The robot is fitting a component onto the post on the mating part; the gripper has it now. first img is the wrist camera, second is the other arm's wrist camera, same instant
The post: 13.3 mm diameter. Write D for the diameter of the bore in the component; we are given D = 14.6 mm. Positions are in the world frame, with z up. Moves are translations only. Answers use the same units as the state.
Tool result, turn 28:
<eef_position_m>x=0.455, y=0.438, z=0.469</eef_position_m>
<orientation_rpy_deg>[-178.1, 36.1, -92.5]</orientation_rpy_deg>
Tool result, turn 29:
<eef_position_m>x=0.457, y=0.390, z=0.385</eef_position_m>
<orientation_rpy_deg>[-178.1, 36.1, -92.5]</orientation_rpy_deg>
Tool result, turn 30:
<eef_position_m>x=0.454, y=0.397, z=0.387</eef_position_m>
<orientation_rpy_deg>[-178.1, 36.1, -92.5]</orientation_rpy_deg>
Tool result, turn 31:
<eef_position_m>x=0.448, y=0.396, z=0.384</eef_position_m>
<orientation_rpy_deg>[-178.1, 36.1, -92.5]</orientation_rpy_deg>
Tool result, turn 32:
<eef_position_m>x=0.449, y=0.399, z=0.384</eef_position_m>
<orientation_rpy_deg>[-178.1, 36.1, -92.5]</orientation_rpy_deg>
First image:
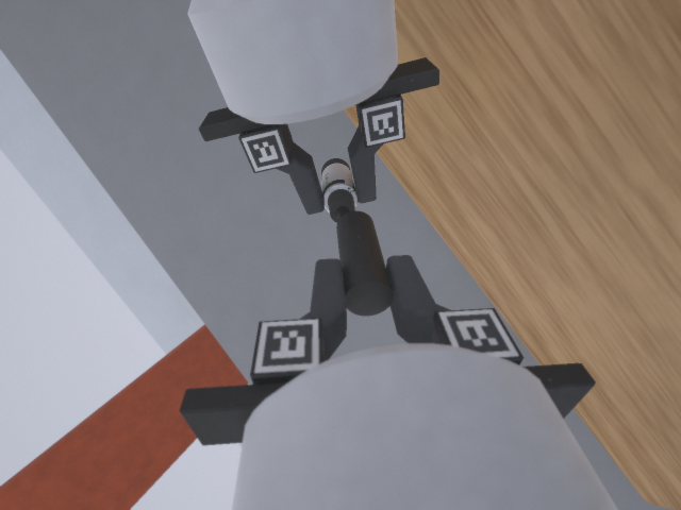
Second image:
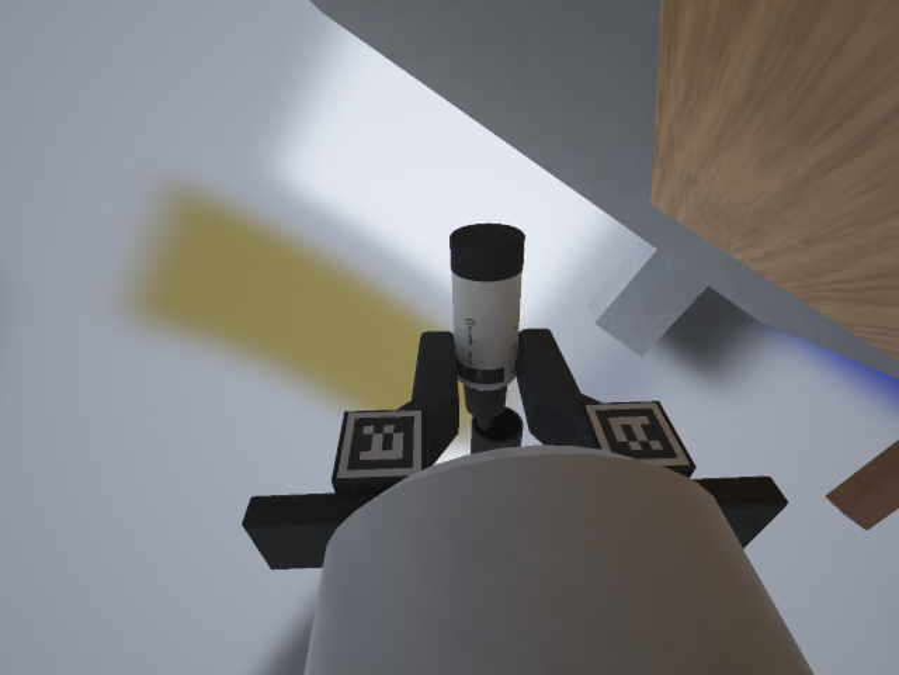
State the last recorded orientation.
[-178.1, 36.1, -92.5]
